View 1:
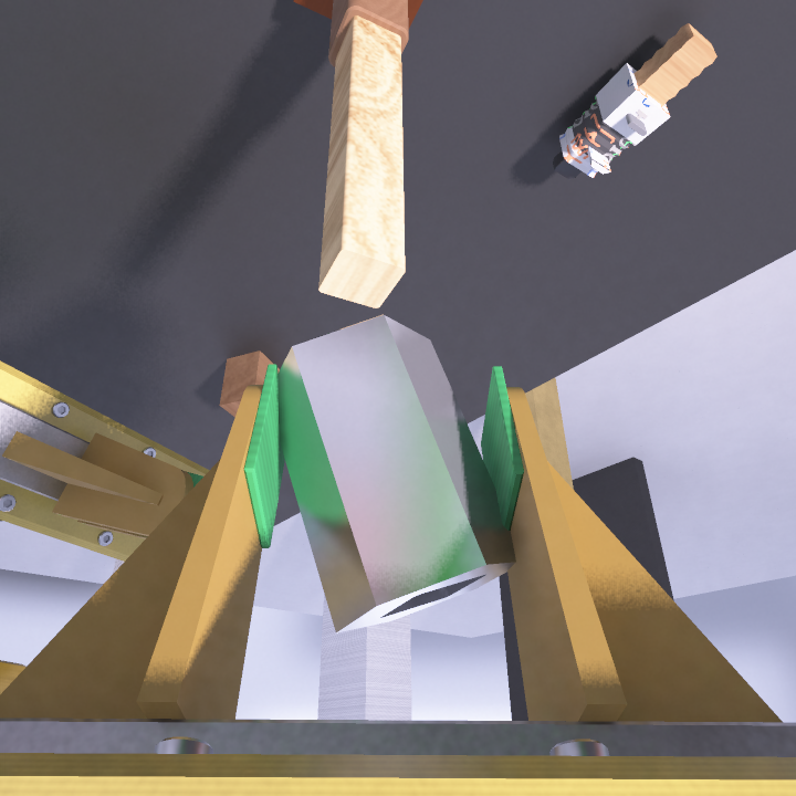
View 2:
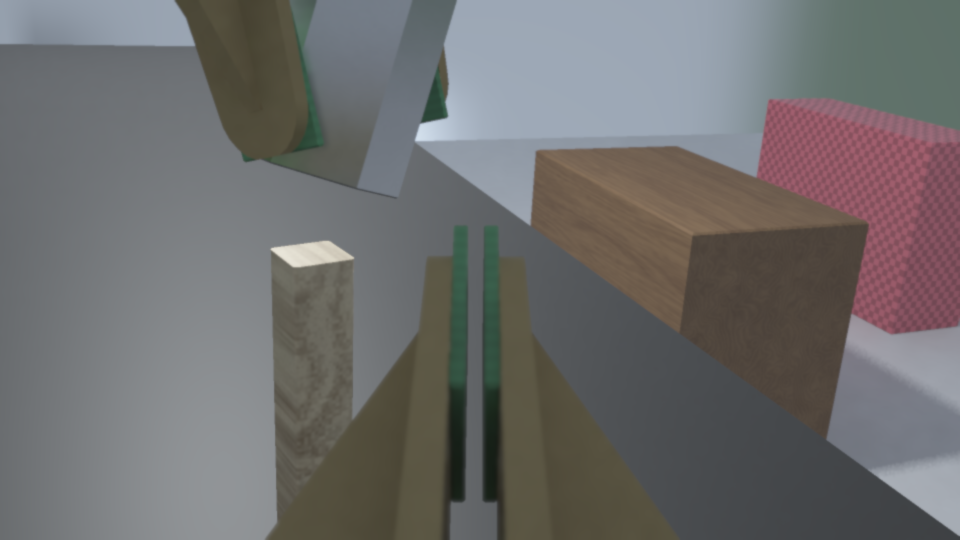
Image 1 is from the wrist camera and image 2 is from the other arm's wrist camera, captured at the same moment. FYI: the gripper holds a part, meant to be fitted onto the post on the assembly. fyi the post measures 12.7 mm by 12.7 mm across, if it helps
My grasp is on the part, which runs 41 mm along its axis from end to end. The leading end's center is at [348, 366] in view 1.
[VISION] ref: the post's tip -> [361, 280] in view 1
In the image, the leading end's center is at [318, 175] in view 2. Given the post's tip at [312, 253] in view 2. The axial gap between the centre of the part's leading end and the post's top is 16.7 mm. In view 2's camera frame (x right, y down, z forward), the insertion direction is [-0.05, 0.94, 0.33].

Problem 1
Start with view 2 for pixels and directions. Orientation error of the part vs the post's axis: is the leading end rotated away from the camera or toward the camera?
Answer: Toward
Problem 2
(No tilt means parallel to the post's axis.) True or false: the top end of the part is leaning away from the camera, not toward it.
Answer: True
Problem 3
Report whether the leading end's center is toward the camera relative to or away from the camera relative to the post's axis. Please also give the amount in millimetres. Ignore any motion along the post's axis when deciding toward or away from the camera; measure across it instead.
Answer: Toward, 3.8 mm
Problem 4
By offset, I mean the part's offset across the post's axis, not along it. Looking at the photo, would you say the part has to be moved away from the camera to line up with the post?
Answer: Yes
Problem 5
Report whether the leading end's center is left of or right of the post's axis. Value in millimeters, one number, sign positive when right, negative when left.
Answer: 1.4
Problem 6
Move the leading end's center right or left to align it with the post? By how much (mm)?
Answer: Left, 1.4 mm
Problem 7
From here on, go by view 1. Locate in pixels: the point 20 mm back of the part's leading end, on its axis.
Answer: [385, 468]
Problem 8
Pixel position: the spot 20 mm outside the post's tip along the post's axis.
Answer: [358, 371]
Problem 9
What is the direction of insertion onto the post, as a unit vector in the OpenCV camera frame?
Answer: [0.00, -0.86, 0.51]
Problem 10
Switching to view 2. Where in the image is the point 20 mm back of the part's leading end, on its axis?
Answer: [349, 71]
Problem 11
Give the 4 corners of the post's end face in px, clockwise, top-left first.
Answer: [269, 248], [328, 240], [355, 258], [294, 267]
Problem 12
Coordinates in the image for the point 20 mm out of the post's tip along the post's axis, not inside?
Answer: [311, 153]
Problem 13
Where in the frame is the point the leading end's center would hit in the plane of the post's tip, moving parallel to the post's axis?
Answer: [319, 259]
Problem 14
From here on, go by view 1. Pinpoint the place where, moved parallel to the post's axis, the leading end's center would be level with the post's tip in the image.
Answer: [351, 293]
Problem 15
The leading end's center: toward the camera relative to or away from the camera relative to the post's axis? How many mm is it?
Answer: Away, 3.7 mm
